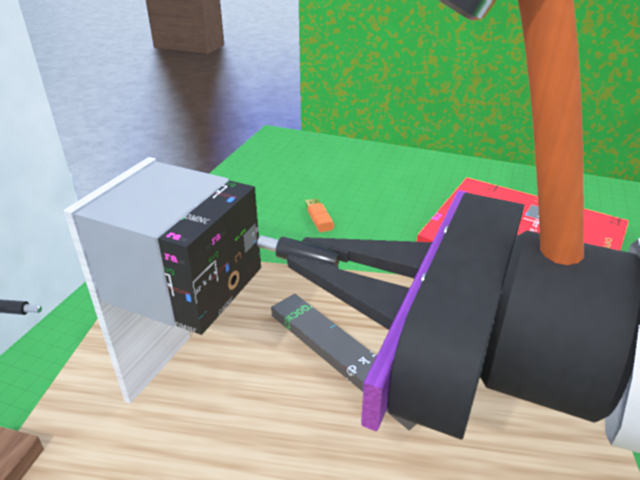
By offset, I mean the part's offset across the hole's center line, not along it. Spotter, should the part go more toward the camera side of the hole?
No
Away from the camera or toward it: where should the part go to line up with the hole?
Away from it
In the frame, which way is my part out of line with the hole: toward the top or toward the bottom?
top
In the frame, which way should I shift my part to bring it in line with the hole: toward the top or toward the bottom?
bottom
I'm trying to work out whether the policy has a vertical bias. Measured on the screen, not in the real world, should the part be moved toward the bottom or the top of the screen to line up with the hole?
Bottom
